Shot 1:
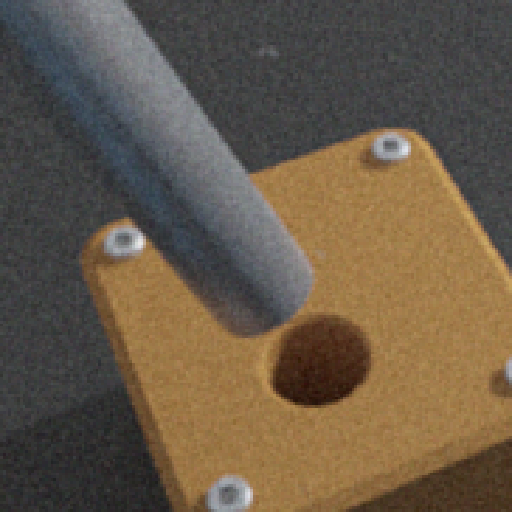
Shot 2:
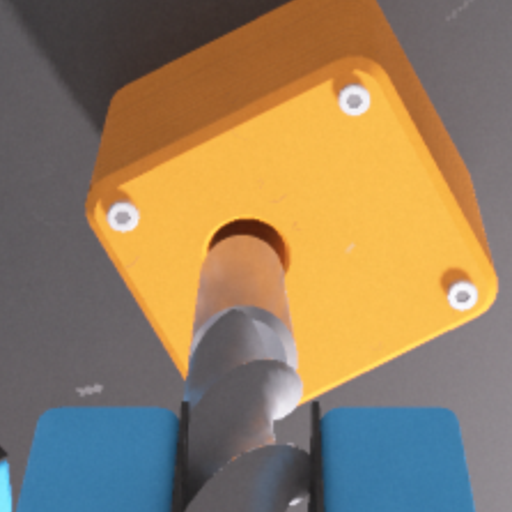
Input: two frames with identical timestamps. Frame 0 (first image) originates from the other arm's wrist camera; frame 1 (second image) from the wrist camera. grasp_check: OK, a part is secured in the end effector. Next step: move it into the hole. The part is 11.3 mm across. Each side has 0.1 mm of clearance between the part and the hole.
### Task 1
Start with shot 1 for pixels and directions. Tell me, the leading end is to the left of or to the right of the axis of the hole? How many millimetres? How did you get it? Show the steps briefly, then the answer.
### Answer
Leading end at (268, 297), hole at (315, 360)
Gap along the axis ≈ 12.5 mm
Pushed straight in, it lands at (281, 362)
Its miss has a component of 34.3 px left
Scale that way ≈ 9.05 px/mm
Offset = 34.3 / 9.05 = 3.8 mm
So: Left, 3.8 mm
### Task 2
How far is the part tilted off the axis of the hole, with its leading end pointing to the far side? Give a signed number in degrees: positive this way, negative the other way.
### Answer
-7
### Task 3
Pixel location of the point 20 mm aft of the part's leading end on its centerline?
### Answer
(173, 176)
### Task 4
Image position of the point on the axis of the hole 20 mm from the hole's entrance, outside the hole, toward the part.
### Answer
(298, 252)
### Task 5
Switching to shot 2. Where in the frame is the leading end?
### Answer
(241, 276)
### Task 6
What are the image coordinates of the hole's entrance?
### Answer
(246, 256)
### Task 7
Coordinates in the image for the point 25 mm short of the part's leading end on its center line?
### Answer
(242, 311)
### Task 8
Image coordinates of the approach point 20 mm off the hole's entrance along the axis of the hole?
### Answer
(243, 331)
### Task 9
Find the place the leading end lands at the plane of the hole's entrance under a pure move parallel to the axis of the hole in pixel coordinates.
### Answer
(243, 232)
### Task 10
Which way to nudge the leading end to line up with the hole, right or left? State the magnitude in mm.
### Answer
Right, 0.6 mm
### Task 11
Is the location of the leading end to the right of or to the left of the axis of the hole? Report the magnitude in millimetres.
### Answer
Left, 0.6 mm
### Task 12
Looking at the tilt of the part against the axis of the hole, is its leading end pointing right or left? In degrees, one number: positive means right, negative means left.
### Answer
-1
